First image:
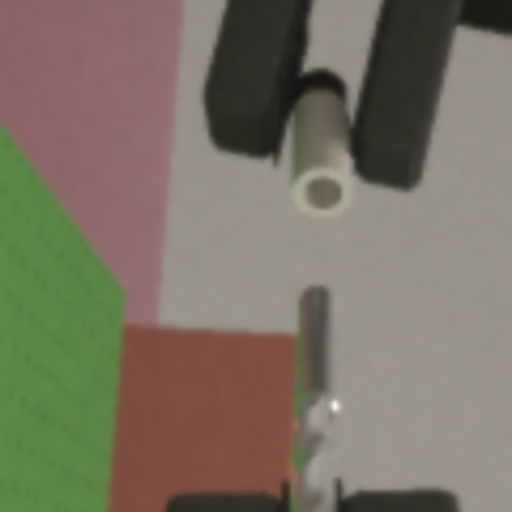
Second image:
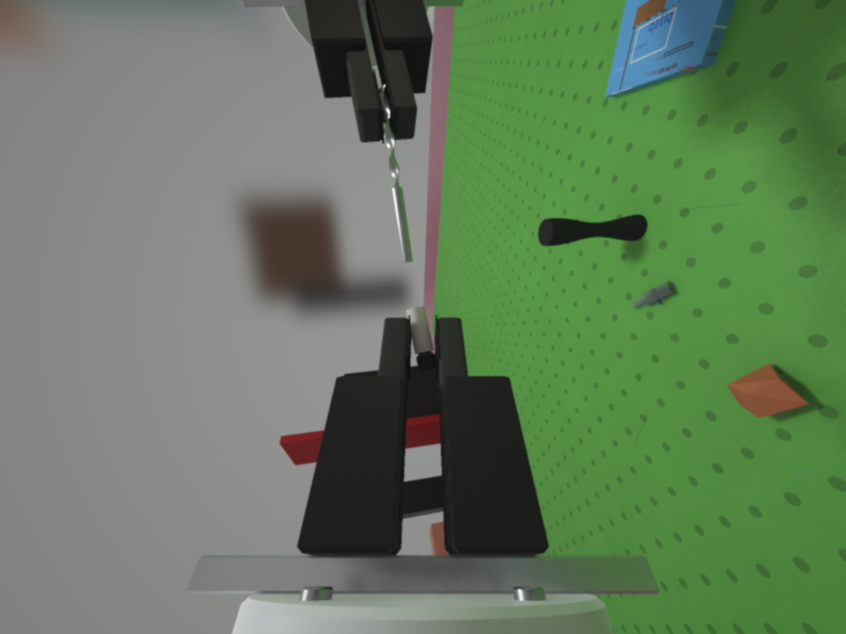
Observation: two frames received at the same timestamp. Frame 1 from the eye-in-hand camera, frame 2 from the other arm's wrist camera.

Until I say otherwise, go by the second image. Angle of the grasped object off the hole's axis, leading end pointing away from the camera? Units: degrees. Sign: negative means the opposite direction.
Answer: 18.8
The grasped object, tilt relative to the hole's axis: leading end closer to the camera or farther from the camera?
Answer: farther
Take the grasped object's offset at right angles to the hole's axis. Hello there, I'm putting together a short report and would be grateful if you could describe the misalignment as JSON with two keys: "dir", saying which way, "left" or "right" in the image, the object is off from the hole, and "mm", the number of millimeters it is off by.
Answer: {"dir": "right", "mm": 0.9}
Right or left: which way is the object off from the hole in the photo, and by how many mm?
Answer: Right, 0.9 mm
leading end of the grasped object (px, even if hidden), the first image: [317, 301]
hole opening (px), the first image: [322, 193]
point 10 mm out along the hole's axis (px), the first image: [324, 244]
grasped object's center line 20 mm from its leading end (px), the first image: [316, 374]
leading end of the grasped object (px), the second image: [407, 262]
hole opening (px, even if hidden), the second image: [415, 309]
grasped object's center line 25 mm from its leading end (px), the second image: [398, 198]
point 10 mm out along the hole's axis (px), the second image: [410, 285]
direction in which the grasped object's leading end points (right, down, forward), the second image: [0.14, 0.98, 0.15]
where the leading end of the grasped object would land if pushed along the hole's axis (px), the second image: [417, 309]
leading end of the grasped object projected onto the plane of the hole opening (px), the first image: [315, 196]
